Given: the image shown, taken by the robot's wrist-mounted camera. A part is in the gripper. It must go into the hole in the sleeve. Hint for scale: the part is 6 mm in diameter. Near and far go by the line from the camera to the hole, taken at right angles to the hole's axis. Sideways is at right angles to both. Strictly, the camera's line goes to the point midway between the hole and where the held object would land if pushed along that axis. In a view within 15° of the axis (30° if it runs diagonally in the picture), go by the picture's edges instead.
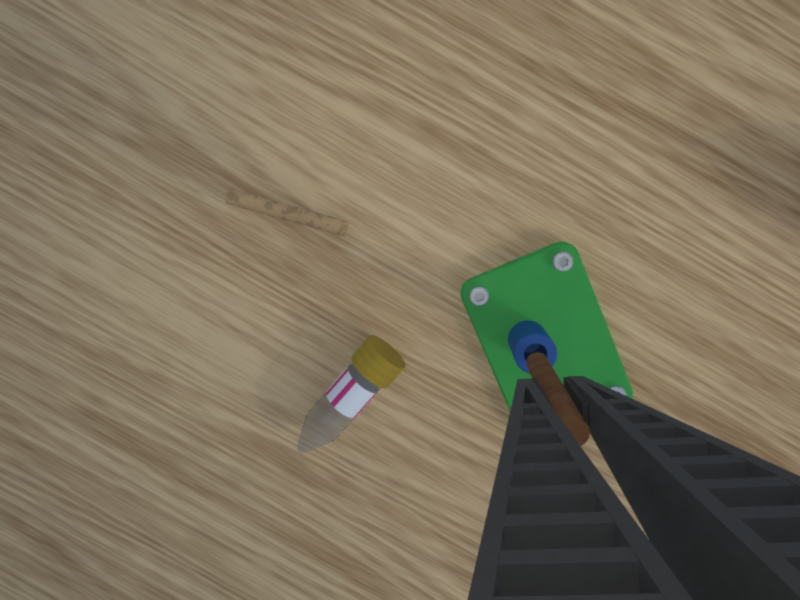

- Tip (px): (537, 363)
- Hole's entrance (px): (535, 354)
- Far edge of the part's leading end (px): (542, 372)
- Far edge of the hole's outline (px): (541, 364)
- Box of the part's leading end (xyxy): [526, 352, 548, 373]
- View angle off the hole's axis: 19°
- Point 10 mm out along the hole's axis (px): (541, 365)
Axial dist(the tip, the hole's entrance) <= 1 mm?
No
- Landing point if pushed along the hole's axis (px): (535, 360)
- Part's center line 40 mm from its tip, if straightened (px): (568, 422)
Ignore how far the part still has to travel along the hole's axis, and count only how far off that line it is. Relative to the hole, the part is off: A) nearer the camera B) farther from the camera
B
